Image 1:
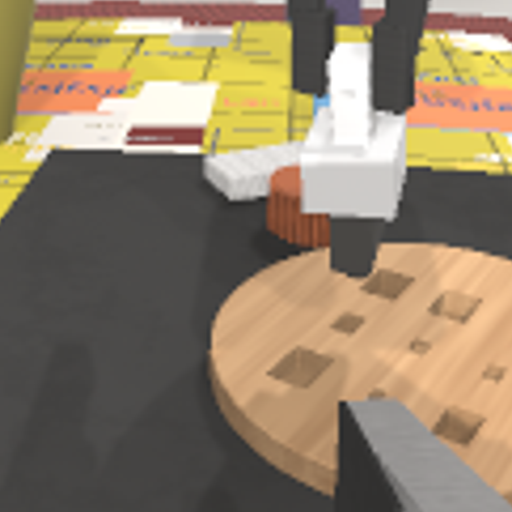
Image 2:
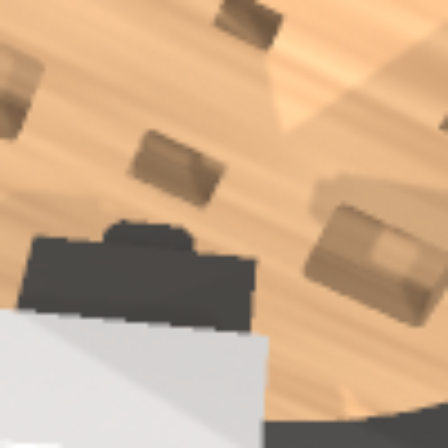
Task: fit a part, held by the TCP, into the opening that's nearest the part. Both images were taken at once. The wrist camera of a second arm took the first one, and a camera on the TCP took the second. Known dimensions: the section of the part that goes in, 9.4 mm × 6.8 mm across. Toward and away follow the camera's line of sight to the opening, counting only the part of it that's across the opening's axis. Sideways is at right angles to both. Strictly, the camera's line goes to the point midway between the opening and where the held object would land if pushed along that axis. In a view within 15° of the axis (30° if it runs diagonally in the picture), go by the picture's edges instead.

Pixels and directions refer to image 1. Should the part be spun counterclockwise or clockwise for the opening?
Clockwise
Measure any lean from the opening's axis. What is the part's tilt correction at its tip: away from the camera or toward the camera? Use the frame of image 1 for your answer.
The tip needs 8° toward the camera.
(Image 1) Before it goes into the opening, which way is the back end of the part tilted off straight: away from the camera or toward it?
The back end is tilted 8° toward the camera.
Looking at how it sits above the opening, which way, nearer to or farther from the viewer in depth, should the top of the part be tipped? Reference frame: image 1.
Away from the viewer
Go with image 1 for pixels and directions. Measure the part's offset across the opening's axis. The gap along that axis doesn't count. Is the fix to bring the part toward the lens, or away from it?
Away from the lens, 1.2 mm.
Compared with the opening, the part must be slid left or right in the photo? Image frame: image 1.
Left
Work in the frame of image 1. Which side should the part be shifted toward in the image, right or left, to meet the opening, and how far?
Left, 1.7 mm
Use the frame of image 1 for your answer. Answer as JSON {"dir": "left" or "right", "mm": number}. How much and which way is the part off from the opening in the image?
{"dir": "right", "mm": 1.7}
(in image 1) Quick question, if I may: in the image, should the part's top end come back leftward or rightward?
It should come back 5° rightward.
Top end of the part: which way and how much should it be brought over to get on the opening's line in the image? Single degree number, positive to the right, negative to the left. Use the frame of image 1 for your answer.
5°
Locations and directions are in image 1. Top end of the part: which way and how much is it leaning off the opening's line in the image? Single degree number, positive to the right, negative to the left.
-5°
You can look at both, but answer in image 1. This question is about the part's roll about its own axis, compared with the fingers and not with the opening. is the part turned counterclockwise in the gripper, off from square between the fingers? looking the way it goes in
yes
